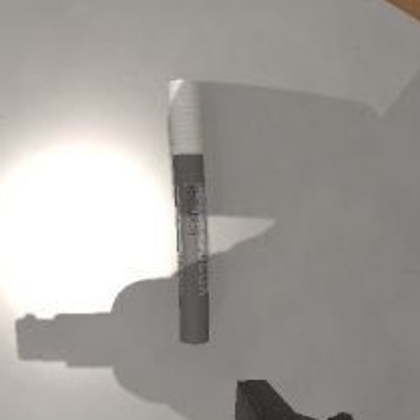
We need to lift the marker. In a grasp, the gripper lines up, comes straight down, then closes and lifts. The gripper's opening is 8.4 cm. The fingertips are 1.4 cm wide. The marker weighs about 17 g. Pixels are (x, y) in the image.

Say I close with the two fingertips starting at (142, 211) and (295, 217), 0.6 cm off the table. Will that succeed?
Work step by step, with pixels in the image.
Way in: clear.
The fingers overlap it by 1.0 cm from their tips.
Width at the pads: 1.5 cm
Once gripped, the pads press on it head-on.
Weight: about 17 g
Center of mass: (190, 210), 0.1 cm horizontally from the middle of where it's gripped
The pads can hold that.
Answer: Yes
